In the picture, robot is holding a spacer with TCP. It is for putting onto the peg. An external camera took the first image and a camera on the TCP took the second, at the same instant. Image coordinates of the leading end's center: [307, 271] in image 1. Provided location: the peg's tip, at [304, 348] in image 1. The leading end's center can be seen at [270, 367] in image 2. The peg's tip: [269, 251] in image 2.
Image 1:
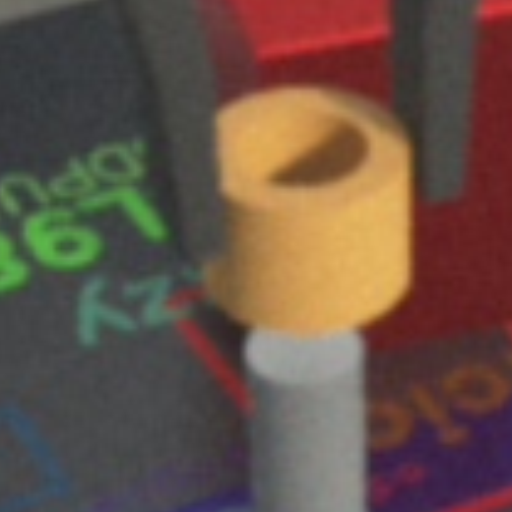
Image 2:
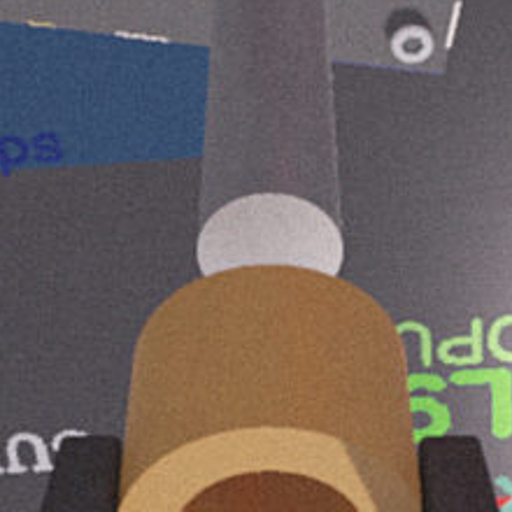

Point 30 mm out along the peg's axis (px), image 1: [296, 131]
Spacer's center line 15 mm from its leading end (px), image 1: [303, 161]
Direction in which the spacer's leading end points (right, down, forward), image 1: [-0.08, 0.79, 0.60]
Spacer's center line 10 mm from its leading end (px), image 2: [270, 466]
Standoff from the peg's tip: 12.1 mm
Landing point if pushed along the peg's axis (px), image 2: [270, 266]
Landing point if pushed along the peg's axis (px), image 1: [309, 356]

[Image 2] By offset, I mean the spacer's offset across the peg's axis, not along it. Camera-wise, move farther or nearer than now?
Nearer

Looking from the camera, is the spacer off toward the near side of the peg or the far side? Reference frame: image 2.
Far side

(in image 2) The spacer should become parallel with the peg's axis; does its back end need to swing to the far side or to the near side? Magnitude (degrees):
0 degrees
